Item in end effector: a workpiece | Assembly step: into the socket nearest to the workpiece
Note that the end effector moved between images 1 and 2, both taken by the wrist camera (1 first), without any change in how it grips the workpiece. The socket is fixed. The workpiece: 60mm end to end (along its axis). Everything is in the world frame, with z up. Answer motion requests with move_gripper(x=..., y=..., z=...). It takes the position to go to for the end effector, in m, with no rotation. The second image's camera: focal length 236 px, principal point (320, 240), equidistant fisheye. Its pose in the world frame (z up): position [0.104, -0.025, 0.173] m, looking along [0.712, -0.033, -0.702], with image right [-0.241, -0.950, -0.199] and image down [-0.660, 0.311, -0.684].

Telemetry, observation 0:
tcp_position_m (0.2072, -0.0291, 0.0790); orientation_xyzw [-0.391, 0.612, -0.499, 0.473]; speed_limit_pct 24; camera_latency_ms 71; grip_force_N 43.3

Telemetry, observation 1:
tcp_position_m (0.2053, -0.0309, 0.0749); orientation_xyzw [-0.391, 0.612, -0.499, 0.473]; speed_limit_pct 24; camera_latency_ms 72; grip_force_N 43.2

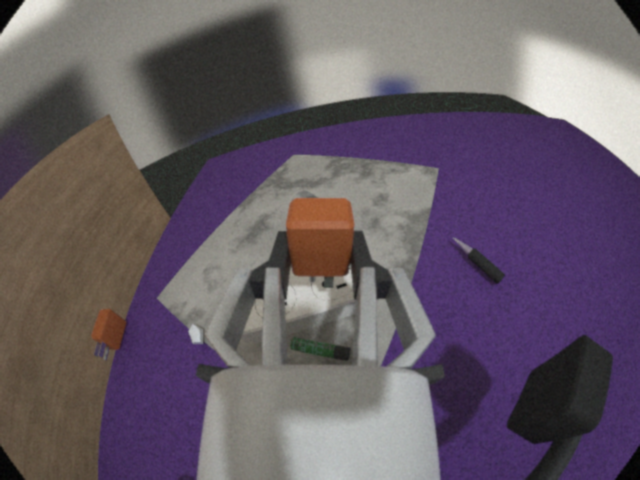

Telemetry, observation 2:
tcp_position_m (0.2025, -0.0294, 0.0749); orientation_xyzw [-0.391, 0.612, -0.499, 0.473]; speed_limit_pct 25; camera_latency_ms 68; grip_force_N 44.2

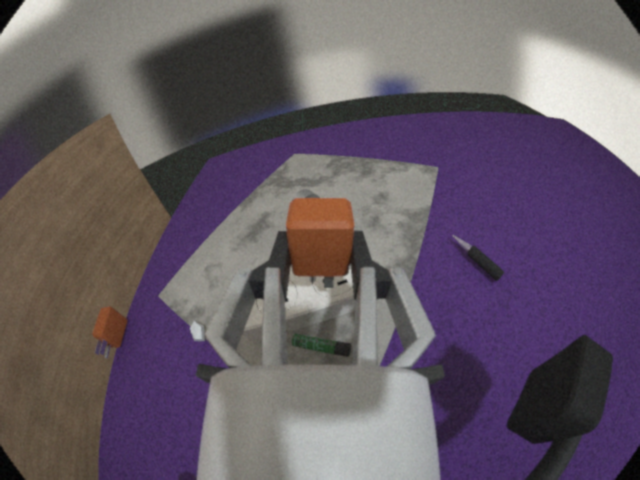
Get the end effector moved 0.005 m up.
move_gripper(x=0.2025, y=-0.0294, z=0.0799)
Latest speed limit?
25%
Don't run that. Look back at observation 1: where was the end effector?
(0.2053, -0.0309, 0.0749)
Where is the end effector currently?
(0.2025, -0.0294, 0.0749)
